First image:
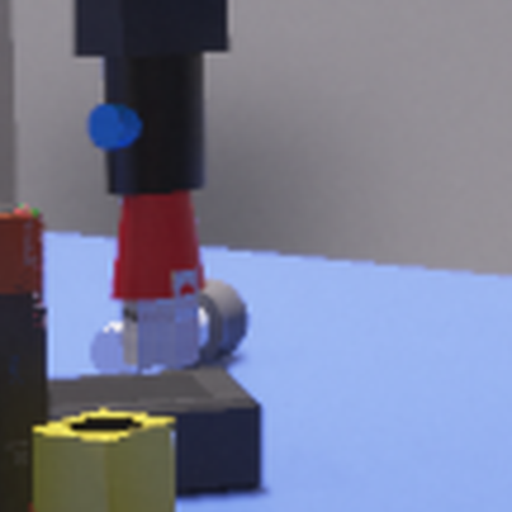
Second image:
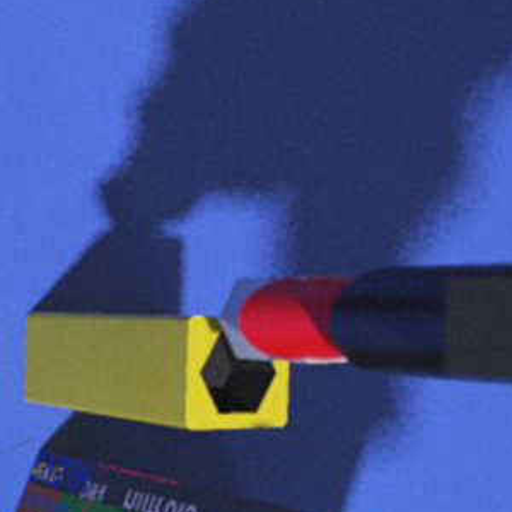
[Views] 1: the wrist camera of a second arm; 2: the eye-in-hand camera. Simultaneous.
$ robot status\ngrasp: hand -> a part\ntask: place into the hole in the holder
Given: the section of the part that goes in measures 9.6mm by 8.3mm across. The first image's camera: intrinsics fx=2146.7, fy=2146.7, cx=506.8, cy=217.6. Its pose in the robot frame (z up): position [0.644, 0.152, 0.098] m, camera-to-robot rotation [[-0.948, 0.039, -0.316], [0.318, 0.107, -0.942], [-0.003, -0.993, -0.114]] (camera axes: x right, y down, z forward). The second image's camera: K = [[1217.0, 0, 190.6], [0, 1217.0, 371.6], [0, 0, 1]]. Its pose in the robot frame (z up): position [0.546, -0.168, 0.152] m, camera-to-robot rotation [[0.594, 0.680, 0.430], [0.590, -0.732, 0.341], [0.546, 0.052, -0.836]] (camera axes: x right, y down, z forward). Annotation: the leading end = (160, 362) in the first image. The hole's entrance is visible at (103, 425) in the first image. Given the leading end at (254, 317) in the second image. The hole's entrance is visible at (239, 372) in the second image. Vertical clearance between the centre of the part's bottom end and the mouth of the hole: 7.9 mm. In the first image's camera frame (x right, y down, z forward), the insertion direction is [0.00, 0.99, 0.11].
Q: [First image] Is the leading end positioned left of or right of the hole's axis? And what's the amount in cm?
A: 0.73 cm right
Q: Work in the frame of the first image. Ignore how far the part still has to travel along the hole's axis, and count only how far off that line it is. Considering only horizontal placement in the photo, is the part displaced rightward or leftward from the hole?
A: It's displaced rightward.
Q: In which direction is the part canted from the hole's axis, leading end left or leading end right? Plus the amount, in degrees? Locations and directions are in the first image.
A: 0°
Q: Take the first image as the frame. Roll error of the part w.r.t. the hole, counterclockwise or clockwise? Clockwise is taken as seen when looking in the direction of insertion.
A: Counterclockwise
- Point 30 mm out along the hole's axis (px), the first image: (98, 189)
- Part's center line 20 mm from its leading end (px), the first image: (157, 205)
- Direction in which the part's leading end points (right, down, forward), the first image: [0.00, 0.99, 0.11]
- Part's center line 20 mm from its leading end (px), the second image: (383, 320)
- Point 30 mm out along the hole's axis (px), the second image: (428, 389)
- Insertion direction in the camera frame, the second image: [-0.55, -0.05, 0.84]
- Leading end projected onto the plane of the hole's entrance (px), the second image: (211, 316)
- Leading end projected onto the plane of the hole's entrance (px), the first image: (162, 424)
